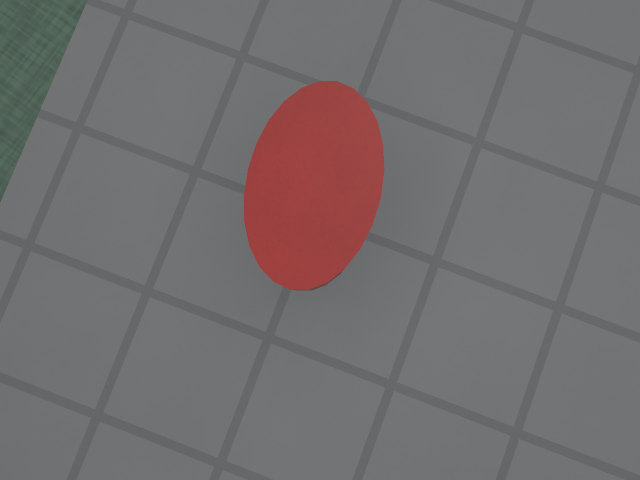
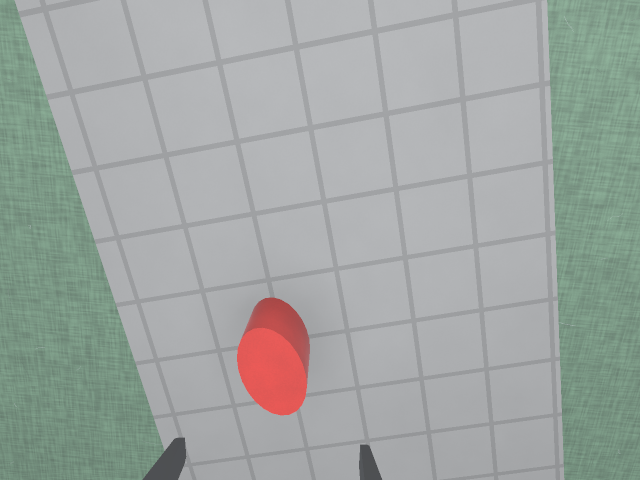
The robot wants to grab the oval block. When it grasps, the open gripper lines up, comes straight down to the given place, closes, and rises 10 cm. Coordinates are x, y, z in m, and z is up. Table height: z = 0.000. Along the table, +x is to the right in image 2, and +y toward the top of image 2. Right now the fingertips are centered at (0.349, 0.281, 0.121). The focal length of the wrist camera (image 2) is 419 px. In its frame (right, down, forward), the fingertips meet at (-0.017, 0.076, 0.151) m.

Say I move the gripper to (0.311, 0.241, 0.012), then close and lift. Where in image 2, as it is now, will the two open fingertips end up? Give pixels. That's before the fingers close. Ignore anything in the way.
(186, 373) and (285, 377)

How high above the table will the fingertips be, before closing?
0.012 m

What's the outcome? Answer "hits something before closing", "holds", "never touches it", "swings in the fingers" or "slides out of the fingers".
hits something before closing
